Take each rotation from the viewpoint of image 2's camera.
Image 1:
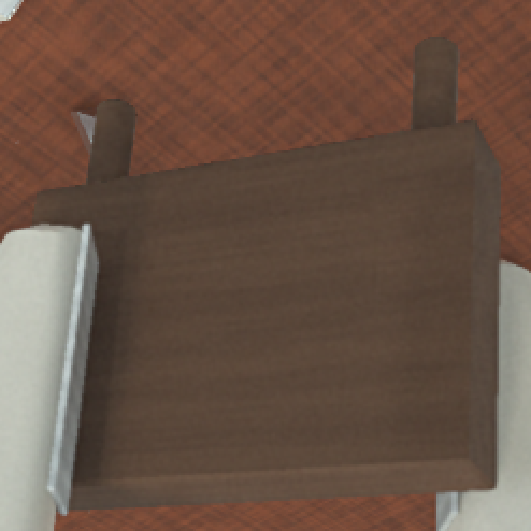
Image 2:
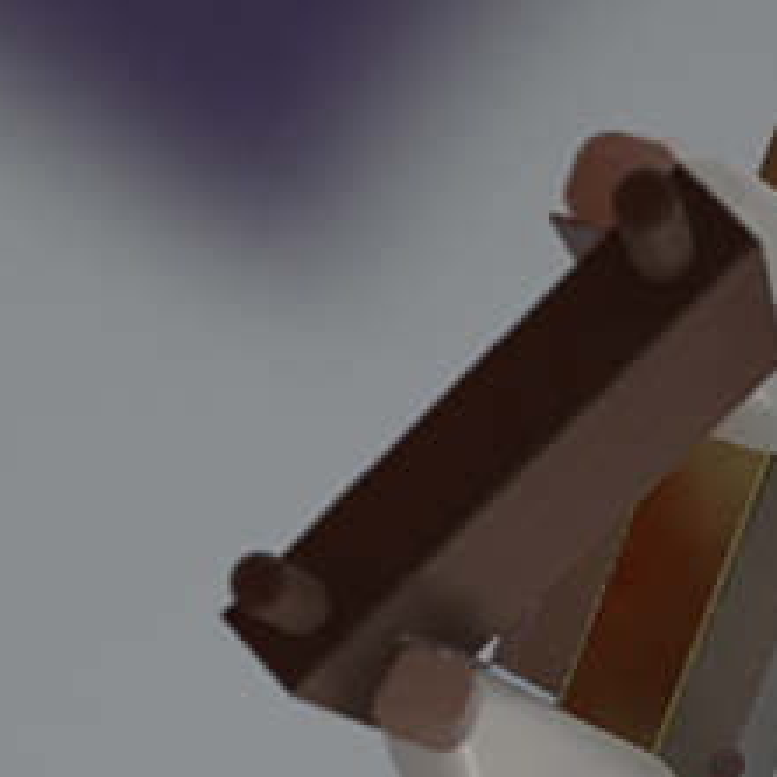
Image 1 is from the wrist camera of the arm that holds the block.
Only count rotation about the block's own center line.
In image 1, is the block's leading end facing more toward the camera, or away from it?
away
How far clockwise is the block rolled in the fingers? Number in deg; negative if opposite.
27
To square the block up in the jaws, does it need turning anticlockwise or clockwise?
anticlockwise
